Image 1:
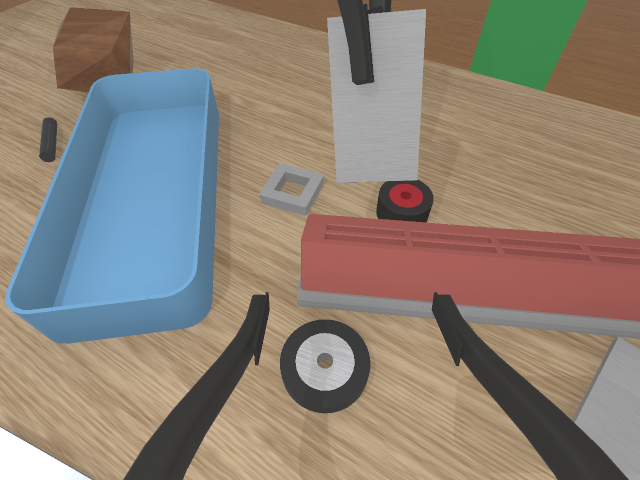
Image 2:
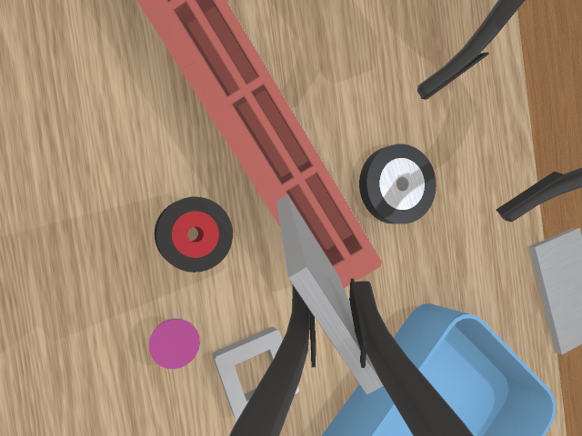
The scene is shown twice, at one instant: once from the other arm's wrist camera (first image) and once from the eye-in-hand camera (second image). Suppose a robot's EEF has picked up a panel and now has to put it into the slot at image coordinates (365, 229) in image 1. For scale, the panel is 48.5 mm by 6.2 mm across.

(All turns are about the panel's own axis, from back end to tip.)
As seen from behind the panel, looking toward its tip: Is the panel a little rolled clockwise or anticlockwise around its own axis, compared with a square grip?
Anticlockwise

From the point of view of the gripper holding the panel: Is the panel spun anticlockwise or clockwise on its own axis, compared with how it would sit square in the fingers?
Anticlockwise
